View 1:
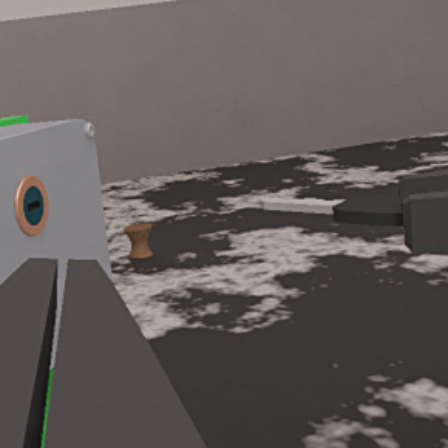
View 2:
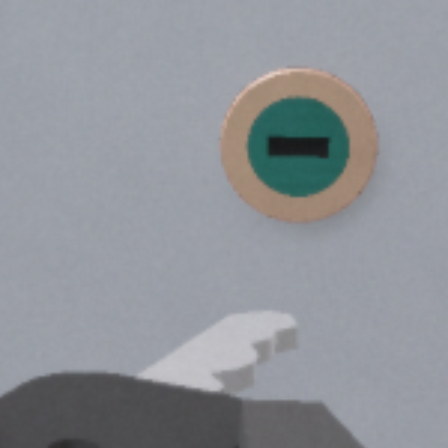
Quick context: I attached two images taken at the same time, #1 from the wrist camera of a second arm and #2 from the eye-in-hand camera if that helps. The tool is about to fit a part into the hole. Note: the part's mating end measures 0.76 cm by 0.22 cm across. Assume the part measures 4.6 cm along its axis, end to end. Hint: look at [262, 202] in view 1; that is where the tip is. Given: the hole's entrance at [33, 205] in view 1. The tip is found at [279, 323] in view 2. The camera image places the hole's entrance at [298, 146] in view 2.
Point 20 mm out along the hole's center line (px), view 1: [86, 204]
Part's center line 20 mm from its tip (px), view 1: [327, 206]
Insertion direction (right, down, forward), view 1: [-0.89, 0.03, 0.46]
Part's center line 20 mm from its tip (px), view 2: [191, 385]
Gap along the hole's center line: 76.7 mm
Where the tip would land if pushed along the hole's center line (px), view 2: [300, 153]
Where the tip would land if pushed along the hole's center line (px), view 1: [34, 208]
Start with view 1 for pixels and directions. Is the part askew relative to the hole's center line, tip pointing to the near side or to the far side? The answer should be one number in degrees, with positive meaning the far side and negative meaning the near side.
19
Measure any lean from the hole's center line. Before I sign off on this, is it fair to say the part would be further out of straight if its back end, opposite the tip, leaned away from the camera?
No
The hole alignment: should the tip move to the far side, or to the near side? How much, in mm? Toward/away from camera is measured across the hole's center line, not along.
0.6 mm to the near side
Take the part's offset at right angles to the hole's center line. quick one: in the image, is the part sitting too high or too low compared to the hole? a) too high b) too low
b
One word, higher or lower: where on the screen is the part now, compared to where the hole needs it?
lower
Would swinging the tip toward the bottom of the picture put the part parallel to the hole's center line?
Yes
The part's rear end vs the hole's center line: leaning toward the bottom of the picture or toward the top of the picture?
Down
